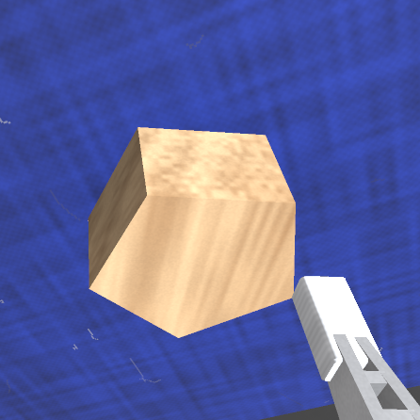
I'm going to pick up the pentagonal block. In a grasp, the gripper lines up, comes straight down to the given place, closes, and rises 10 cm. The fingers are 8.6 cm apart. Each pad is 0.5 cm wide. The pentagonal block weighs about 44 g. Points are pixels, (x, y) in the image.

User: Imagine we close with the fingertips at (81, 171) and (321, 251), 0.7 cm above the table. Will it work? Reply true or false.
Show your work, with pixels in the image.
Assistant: Way in: clear.
The fingers overlap it by 2.3 cm from their tips.
Width at the pads: 5.6 cm
Once gripped, the pads press on it about 20° from head-on.
Weight: about 44 g
Center of mass: (191, 232), 0.3 cm horizontally from the middle of where it's gripped
The pads can hold that.
Answer: true
